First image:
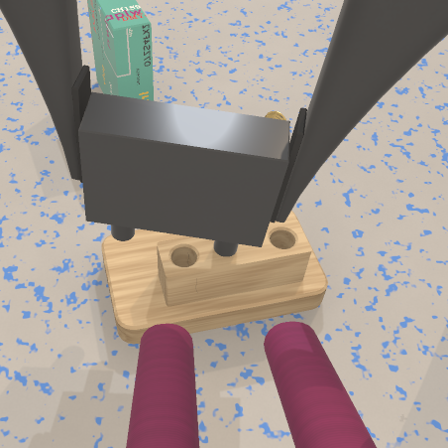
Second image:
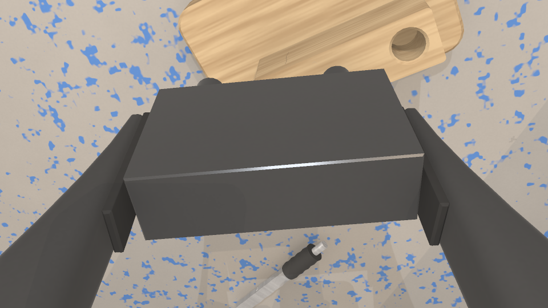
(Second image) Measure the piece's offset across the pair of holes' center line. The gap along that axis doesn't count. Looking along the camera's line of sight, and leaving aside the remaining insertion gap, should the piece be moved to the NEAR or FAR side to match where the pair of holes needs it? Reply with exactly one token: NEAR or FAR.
NEAR
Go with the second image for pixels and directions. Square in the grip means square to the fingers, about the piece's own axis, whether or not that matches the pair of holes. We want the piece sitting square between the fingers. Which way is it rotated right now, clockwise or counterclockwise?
Right now it's rotated counterclockwise, by 4°.
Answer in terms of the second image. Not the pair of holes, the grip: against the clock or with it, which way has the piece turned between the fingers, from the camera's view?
against
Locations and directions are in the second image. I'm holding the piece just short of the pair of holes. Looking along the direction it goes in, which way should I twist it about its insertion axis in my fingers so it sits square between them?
Clockwise
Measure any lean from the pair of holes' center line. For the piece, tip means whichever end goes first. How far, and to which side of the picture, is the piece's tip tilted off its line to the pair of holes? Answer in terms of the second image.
5° to the left
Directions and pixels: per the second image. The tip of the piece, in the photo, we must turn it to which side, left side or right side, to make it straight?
right
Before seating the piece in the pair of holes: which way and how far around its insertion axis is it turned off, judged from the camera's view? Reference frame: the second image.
clockwise 21°
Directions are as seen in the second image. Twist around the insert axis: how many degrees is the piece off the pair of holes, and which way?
21°, clockwise
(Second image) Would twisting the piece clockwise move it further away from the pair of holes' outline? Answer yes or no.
Yes
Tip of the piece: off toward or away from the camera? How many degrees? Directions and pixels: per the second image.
Toward, 2°
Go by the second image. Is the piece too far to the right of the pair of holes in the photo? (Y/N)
N
